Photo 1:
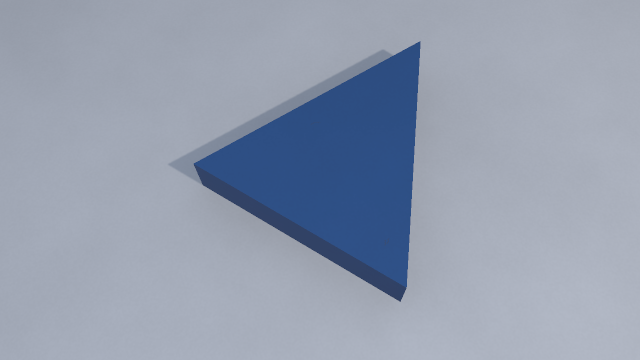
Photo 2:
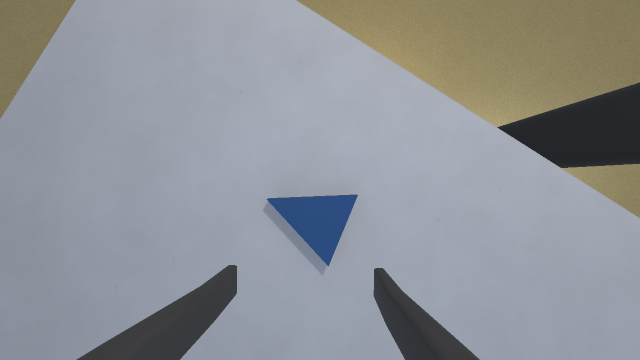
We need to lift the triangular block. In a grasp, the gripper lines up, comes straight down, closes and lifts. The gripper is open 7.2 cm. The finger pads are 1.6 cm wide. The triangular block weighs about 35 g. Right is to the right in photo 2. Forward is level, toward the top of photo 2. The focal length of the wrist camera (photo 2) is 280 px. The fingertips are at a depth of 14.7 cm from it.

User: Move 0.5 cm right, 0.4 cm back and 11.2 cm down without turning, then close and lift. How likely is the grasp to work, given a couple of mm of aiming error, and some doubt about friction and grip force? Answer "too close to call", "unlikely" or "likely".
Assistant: too close to call
